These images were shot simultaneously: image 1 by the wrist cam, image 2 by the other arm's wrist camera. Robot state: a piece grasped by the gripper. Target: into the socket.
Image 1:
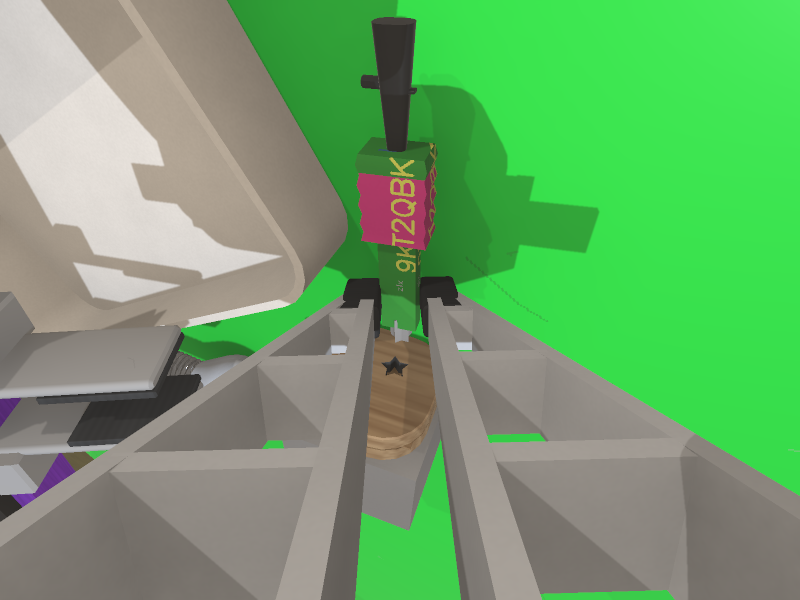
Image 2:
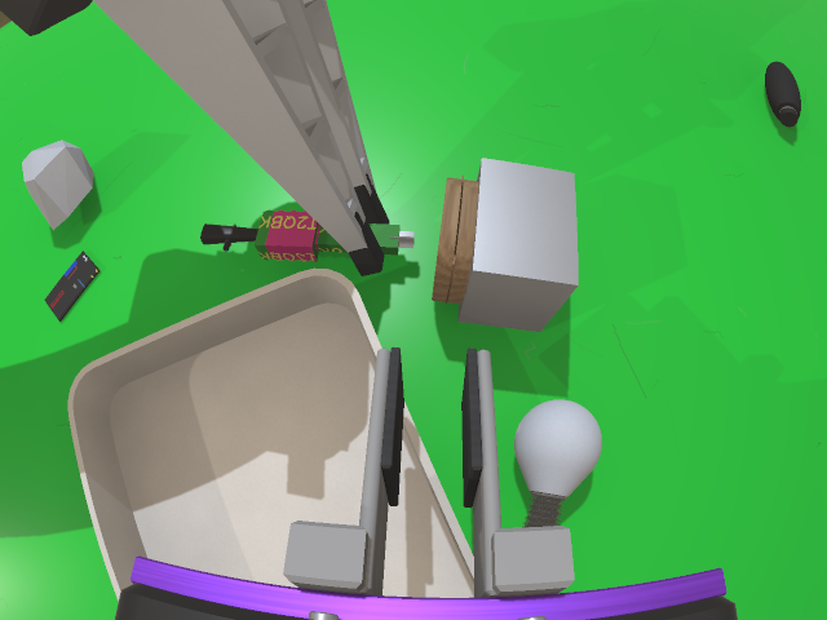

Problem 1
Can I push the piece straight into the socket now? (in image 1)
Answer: Not yet. Swing the piece's tail end 4° right, pivoting on its tip. Turn it 4° clockwise, as seen from its tail end. Move the piece 1.4 mm left and 4.0 mm closer to the camera. Then slide it straight in.

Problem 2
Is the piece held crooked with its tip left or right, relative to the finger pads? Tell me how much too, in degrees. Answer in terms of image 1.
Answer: 0°
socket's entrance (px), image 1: (394, 366)
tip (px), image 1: (401, 336)
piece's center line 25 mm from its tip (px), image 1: (399, 264)
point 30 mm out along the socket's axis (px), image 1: (399, 287)
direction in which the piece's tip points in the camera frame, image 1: [0.01, 0.76, 0.65]
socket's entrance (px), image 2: (439, 238)
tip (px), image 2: (413, 240)
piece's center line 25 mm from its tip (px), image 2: (342, 237)
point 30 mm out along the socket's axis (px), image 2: (352, 227)
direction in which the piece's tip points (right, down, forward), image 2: [1.00, 0.06, -0.01]
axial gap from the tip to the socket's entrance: 8.7 mm
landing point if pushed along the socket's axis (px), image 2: (438, 243)
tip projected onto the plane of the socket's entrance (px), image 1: (400, 356)

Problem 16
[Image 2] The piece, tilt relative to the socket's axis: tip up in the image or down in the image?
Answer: up

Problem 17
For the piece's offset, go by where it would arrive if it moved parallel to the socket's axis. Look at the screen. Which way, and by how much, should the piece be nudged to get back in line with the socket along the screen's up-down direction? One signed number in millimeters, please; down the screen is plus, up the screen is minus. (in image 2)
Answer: -2.0 mm

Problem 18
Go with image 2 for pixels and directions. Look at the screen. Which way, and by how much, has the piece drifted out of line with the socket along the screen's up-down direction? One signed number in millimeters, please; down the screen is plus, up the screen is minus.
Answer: +2.0 mm
